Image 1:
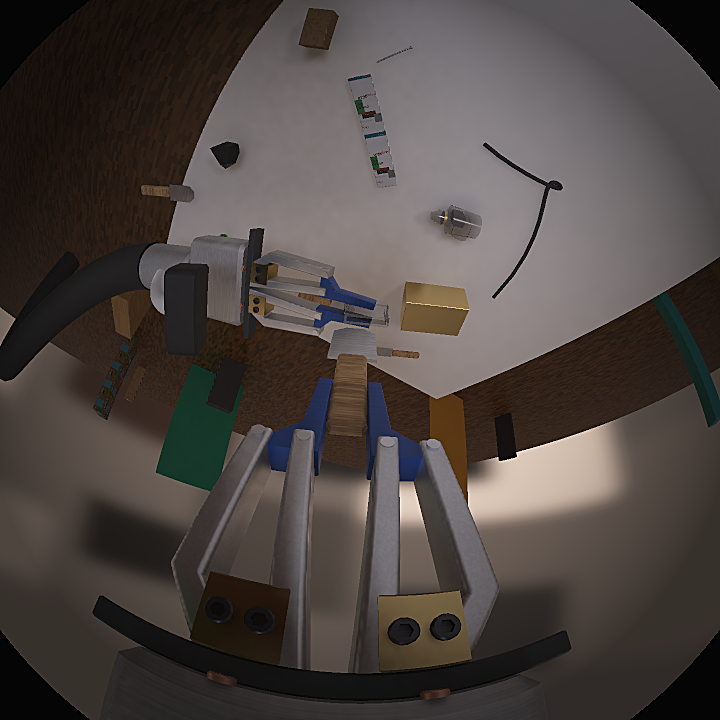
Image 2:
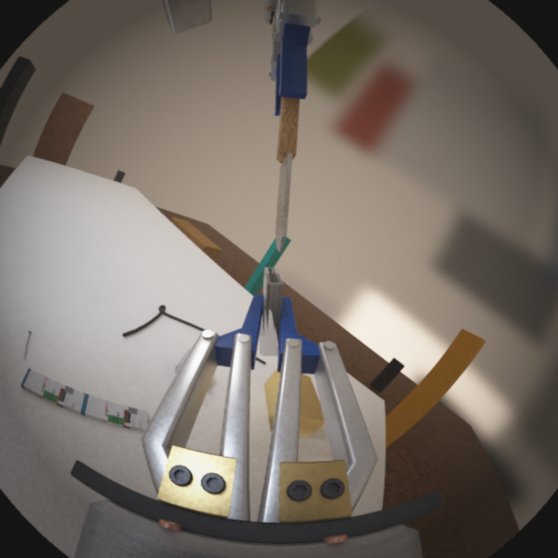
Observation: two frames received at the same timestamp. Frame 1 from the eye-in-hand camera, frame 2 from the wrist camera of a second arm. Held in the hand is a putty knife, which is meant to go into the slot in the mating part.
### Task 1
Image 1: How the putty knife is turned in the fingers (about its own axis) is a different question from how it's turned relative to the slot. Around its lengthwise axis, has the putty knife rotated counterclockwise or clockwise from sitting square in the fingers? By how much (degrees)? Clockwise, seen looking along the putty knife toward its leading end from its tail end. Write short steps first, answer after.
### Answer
Across its leading end, its midline runs from (346, 328) to (363, 329)
Square in the fingers, that would run from (346, 328) to (363, 329)
So it's rolled about 0°
Final answer: 0°

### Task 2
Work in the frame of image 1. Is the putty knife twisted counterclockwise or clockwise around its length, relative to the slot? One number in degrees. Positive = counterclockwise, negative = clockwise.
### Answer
1

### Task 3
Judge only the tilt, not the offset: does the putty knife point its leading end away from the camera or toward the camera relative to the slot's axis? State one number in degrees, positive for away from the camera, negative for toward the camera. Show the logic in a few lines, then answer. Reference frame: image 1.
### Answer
If it were straight, the putty knife would be seen about 23° from end-on
It's seen about 22° from end-on
Its tail end leans 23 - 22 = 1° toward the camera, so its leading end points away from the camera
Final answer: 1

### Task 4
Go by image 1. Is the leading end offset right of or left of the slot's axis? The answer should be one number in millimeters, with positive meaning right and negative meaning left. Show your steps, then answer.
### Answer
Leading end at (354, 329), slot at (366, 320)
Gap along the axis ≈ 14.4 mm
Pushed straight in, it lands at (355, 321)
Its miss has a component of 10.8 px left
Scale that way ≈ 1.36 px/mm
Offset = 10.8 / 1.36 = 7.9 mm
Final answer: -7.9
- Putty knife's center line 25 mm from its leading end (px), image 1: (353, 344)
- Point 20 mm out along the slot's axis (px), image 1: (366, 331)
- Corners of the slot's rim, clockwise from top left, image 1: (346, 316), (386, 320), (385, 325), (346, 321)
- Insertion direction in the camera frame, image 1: [0.02, -0.49, 0.87]
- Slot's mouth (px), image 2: (272, 274)
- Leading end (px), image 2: (279, 250)
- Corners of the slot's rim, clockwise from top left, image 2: (268, 268), (274, 268), (278, 283), (271, 282)
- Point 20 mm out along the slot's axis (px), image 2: (275, 237)
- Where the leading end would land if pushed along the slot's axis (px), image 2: (276, 278)
